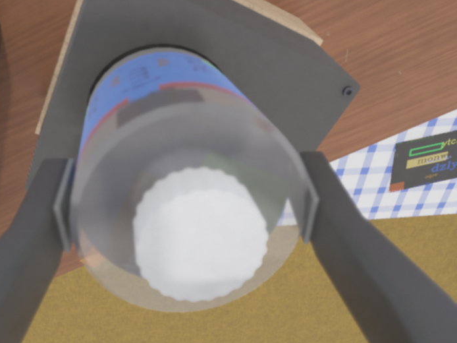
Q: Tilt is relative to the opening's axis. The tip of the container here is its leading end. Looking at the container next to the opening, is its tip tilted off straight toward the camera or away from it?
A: Its tip is tilted off away from the camera.
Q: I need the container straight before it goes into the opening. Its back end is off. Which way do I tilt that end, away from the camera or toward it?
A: Away from the camera.
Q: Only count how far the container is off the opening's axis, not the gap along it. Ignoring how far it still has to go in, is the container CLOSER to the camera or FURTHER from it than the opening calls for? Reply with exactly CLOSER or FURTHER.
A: CLOSER
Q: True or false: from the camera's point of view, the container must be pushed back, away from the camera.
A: True
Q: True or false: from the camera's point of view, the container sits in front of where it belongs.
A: True
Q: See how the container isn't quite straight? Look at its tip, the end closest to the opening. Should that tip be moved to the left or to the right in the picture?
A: Right
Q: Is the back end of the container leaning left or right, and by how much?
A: Right, 3°
